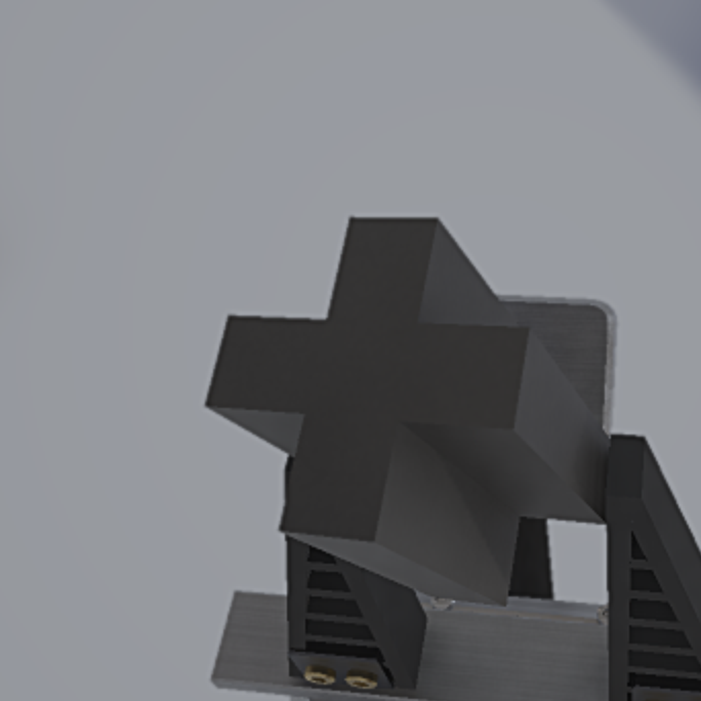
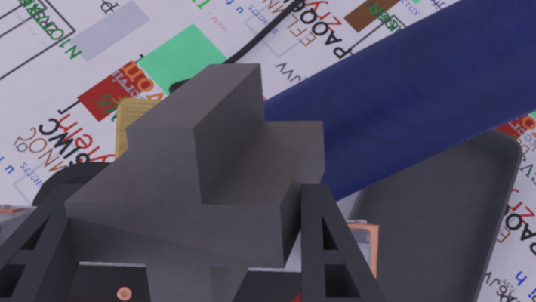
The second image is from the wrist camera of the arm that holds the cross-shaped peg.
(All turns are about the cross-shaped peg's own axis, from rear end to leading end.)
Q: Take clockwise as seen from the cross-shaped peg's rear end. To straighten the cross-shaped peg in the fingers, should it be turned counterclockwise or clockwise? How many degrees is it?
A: clockwise, 3°

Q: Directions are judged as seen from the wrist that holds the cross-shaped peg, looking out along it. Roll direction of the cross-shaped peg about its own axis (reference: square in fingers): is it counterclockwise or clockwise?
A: counterclockwise

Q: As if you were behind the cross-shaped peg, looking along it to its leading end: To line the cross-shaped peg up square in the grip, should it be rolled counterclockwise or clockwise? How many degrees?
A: clockwise, 3°

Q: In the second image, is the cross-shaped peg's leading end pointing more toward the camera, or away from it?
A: away

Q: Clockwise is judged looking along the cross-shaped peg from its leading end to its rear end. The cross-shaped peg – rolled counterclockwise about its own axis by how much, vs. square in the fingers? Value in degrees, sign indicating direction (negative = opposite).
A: -3
